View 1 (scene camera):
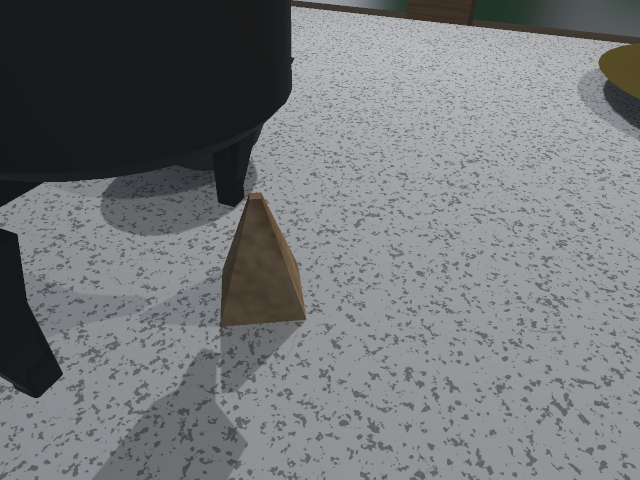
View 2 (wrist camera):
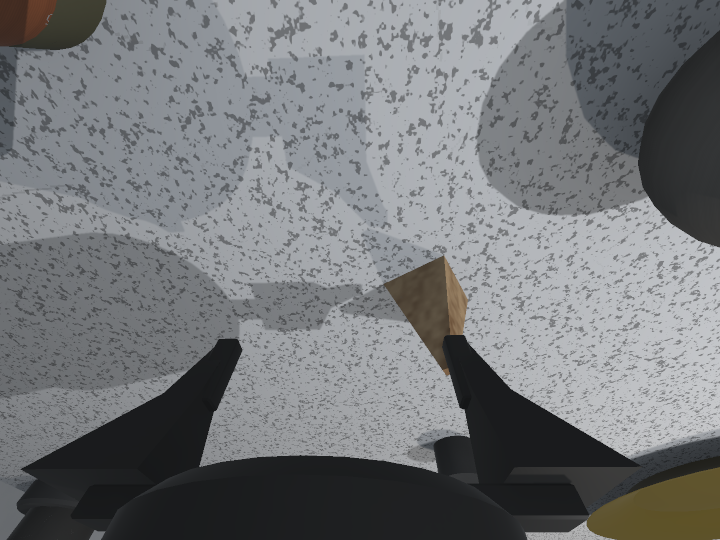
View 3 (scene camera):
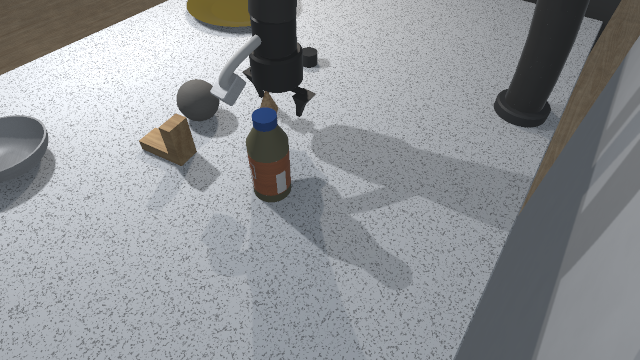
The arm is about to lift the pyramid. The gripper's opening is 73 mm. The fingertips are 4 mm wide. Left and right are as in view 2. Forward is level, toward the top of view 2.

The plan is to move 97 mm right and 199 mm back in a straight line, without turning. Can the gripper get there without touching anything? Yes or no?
No
